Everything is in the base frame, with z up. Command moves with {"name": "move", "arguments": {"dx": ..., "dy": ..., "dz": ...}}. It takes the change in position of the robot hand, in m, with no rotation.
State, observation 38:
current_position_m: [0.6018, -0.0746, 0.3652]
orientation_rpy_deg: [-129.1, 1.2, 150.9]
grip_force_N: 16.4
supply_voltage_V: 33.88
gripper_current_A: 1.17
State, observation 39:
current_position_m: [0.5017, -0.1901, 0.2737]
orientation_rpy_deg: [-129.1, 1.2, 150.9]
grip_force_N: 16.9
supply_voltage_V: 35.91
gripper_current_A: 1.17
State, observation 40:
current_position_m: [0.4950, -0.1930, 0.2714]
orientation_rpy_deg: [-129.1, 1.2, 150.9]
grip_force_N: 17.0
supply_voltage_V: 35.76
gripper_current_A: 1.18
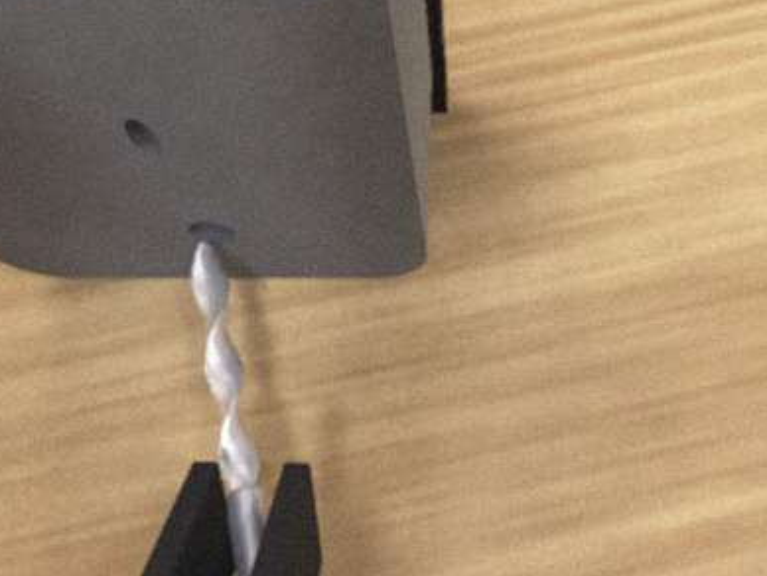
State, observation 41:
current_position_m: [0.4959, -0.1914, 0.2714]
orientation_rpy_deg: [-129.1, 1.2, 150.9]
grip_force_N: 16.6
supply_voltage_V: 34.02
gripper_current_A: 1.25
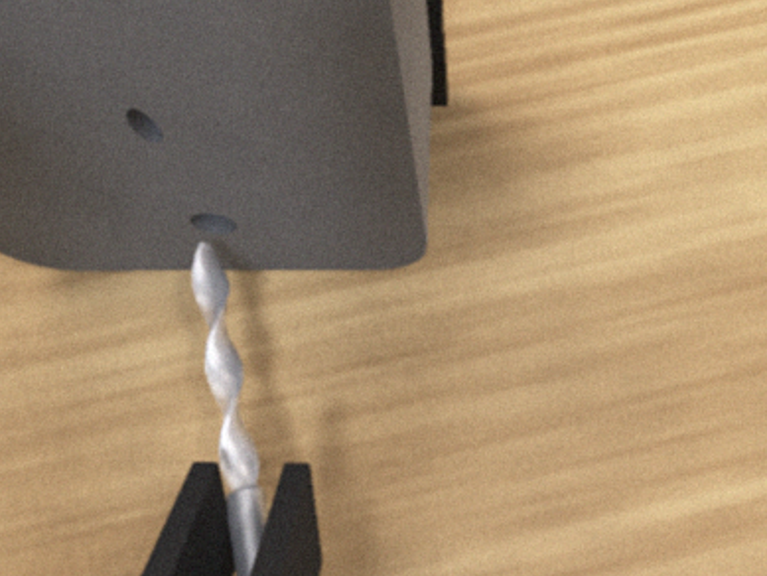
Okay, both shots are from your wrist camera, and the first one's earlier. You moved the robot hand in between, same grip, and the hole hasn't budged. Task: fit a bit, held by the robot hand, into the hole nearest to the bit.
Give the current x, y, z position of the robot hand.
[0.4959, -0.1914, 0.2714]

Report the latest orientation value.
[-129.1, 1.2, 150.9]

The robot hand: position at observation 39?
[0.5017, -0.1901, 0.2737]
